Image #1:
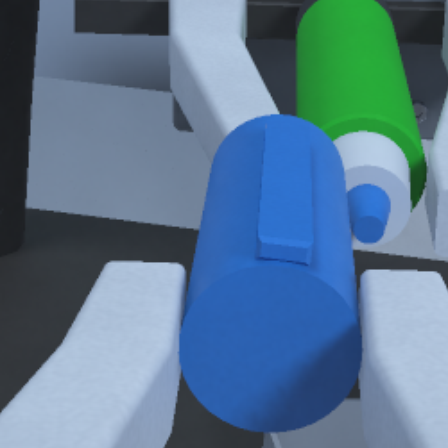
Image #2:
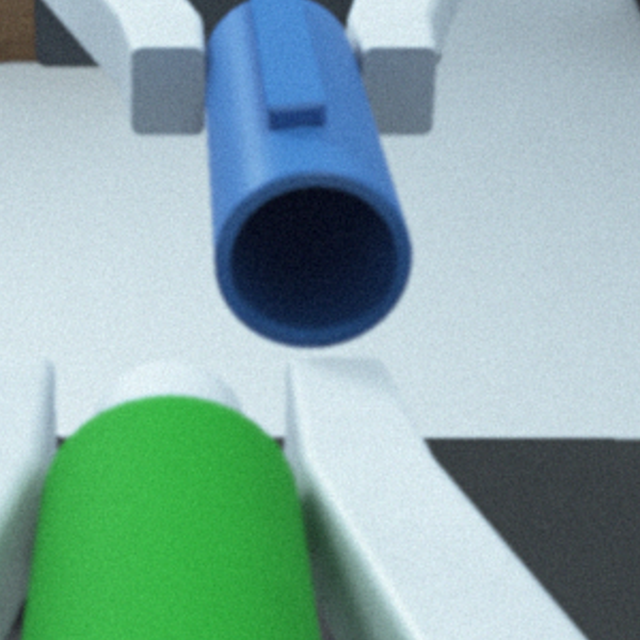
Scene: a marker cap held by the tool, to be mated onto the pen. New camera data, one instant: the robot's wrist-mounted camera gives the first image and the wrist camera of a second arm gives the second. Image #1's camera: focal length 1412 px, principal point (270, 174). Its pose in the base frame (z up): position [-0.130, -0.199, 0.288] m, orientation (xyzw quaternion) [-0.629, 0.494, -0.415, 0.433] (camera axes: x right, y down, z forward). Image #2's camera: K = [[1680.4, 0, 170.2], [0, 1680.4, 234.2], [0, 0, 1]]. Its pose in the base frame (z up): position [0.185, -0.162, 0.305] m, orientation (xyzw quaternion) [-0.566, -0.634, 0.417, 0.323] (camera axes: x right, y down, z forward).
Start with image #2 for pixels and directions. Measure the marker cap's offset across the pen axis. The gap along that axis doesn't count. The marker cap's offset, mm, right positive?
14.1 mm

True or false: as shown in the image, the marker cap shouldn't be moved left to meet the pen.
False

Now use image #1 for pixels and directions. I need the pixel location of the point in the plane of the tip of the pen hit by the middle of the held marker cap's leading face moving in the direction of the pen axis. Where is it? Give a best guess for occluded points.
(277, 163)

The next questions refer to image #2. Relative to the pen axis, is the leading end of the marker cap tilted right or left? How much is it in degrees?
1 deg left

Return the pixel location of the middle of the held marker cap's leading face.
(313, 263)

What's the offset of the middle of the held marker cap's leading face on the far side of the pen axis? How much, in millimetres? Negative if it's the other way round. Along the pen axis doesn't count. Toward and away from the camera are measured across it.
-8.1

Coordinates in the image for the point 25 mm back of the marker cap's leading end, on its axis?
(294, 159)

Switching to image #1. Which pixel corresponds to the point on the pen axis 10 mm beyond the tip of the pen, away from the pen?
(372, 259)

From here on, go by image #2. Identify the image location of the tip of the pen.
(169, 387)

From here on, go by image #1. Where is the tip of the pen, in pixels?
(368, 229)

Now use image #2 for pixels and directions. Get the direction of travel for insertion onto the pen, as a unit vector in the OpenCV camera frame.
[0.00, 0.36, -0.93]

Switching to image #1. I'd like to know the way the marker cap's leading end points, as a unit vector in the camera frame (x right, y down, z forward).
[0.02, -0.31, 0.95]

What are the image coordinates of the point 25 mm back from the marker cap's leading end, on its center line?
(274, 244)

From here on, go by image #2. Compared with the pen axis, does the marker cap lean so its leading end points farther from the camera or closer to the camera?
Farther

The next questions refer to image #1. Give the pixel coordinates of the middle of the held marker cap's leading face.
(277, 178)

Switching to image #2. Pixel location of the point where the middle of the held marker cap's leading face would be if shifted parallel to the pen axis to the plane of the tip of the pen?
(318, 287)

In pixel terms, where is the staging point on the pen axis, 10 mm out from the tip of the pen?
(168, 340)

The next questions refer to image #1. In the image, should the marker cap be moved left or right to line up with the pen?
Right

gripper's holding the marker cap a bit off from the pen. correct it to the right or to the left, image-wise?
to the right
